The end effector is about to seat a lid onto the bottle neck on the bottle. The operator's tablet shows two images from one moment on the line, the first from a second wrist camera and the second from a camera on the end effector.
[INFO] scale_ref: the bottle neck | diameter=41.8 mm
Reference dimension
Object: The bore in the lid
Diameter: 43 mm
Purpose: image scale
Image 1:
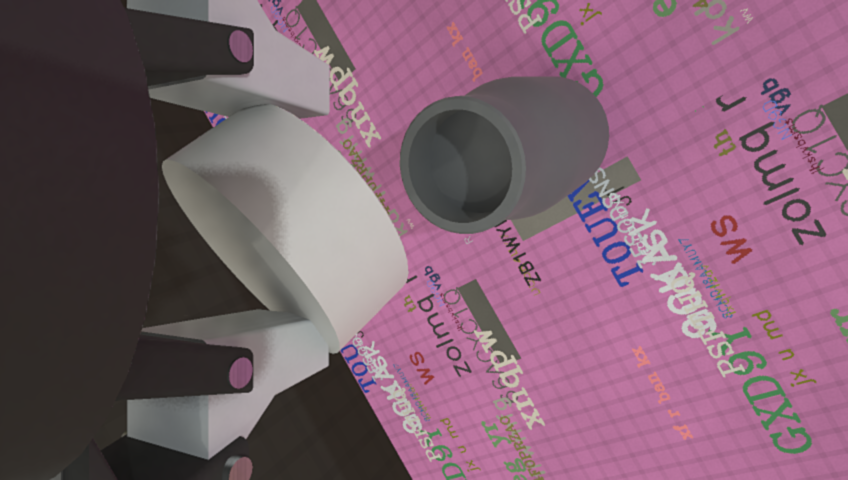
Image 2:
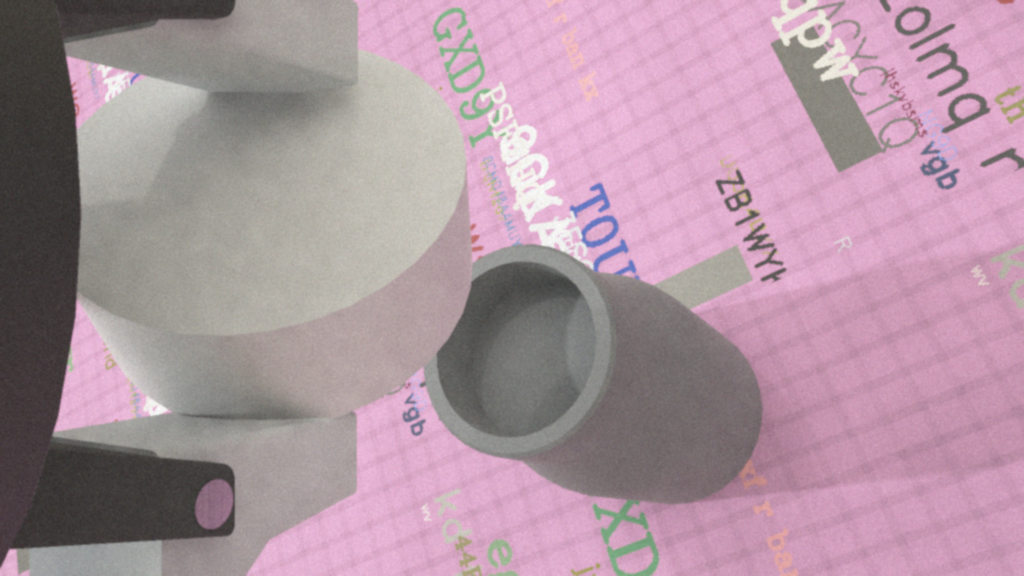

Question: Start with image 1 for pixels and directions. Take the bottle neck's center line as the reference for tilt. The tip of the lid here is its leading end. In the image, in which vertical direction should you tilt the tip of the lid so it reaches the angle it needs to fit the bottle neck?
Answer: Down

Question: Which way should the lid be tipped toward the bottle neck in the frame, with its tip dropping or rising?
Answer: dropping

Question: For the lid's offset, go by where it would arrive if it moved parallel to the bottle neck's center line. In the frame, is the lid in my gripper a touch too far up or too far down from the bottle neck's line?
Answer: up

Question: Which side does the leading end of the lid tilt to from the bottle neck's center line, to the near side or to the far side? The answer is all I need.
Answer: Near side

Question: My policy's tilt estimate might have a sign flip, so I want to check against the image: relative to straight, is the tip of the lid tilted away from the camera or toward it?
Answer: The tip is tilted toward the camera.

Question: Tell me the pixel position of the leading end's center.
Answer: [322, 203]

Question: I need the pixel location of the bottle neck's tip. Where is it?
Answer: [457, 167]

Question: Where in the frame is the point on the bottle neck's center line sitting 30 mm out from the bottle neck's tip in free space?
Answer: [408, 184]

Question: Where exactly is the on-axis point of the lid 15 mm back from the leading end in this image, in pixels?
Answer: [265, 250]

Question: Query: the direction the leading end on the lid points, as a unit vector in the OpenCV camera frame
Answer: [0.65, -0.63, 0.42]

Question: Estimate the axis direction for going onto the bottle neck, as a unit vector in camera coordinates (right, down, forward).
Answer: [0.47, -0.25, 0.85]

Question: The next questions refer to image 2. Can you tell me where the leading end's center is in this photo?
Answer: [291, 271]

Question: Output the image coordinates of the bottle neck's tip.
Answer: [512, 347]

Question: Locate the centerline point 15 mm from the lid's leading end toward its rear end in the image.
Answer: [266, 189]

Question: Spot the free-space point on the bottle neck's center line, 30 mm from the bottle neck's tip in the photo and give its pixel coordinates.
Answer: [429, 313]

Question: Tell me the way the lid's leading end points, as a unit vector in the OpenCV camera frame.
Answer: [0.00, 0.62, 0.78]

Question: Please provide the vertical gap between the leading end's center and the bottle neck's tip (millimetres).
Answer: 63.9 mm

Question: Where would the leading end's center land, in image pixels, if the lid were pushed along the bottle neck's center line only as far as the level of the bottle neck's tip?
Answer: [514, 356]

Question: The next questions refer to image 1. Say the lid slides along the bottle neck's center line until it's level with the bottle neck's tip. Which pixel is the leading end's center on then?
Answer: [455, 161]

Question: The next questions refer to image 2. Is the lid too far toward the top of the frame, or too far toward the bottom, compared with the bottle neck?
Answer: Too far toward the bottom
